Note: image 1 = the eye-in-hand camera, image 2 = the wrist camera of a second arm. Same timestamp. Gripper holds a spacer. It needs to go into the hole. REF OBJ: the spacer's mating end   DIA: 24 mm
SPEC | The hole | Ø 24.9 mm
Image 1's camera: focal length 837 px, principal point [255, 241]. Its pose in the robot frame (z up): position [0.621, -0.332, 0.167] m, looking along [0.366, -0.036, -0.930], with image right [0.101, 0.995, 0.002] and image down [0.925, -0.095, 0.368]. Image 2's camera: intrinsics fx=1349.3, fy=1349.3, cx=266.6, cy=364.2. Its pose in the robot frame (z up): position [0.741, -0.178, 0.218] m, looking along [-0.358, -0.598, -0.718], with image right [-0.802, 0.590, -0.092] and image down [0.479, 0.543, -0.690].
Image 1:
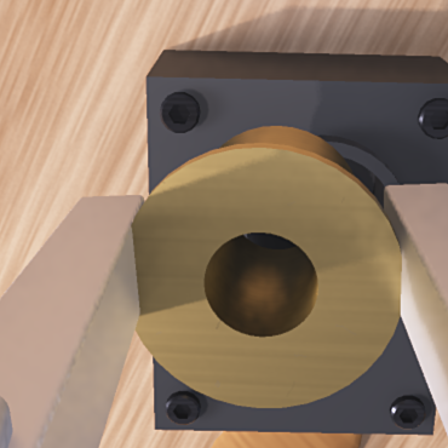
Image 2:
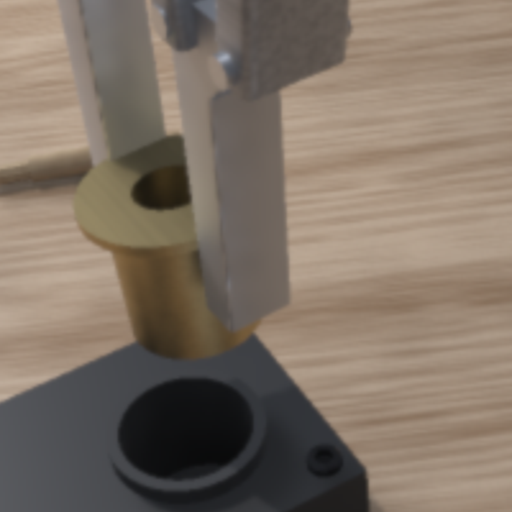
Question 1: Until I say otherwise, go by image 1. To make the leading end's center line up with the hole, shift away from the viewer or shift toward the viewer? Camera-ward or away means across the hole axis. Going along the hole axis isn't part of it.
Away
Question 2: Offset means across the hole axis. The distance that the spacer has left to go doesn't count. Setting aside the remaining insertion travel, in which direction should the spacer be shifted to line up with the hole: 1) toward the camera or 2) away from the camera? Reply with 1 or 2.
2
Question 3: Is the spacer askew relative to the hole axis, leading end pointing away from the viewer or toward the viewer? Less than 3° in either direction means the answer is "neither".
neither
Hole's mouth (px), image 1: [320, 226]
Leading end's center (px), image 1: [276, 207]
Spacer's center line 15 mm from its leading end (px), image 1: [269, 246]
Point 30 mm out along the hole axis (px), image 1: [337, 305]
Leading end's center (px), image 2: [197, 314]
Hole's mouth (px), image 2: [185, 427]
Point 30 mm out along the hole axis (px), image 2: [161, 307]
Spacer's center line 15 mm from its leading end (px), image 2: [182, 247]
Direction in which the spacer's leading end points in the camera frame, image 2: [0.14, 0.74, 0.66]
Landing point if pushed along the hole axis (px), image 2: [209, 379]
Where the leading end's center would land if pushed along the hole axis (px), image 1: [274, 173]
